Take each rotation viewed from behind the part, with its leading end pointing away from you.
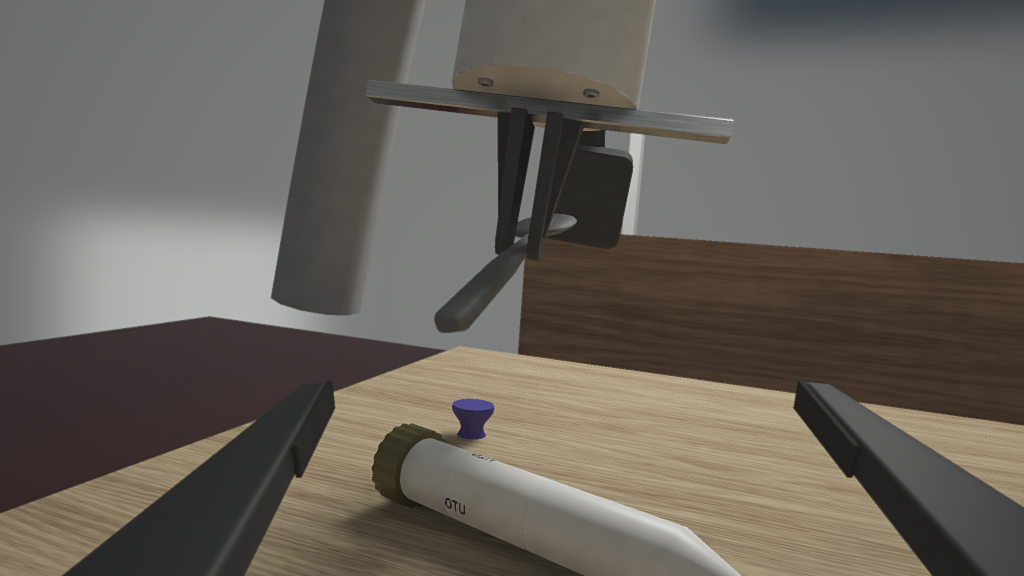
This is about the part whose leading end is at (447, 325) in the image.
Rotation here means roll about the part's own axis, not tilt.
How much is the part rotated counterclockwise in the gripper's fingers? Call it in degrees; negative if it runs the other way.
-13
